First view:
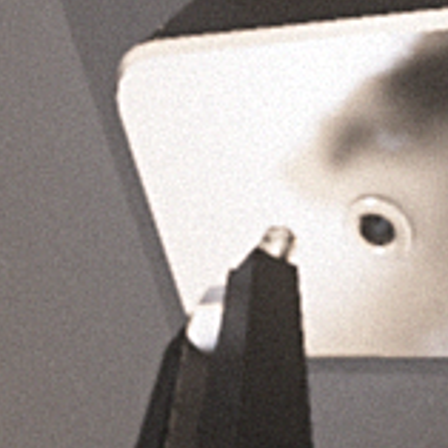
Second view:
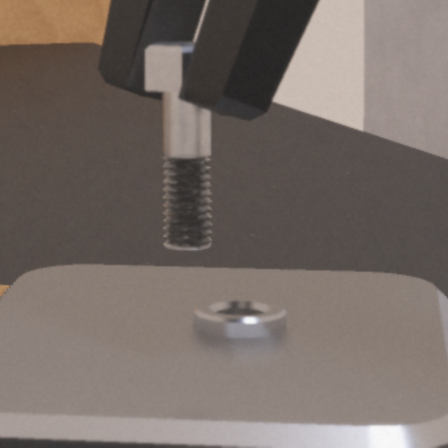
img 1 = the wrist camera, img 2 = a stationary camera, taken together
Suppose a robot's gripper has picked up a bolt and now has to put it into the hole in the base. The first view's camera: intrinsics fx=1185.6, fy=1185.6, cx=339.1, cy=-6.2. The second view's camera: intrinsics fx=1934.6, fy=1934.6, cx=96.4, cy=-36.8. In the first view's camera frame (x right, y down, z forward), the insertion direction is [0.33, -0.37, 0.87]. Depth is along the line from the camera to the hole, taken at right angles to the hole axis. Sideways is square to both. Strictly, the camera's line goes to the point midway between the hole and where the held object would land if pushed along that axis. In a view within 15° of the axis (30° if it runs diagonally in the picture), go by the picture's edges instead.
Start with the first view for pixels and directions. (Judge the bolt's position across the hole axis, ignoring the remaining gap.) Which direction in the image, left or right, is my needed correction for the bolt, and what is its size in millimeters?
Right, 10 mm

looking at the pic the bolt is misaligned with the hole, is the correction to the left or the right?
to the right

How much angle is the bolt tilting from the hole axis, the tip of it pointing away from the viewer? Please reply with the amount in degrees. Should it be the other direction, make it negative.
+2
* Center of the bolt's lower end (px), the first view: (282, 239)
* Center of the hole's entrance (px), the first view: (374, 233)
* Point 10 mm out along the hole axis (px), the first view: (350, 276)
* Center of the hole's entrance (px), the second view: (239, 308)
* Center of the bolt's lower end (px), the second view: (187, 246)
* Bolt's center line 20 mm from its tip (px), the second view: (185, 48)
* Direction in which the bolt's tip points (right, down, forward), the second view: [0.01, 1.00, 0.02]
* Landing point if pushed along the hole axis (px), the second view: (187, 327)
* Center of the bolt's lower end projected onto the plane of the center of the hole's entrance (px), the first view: (305, 205)
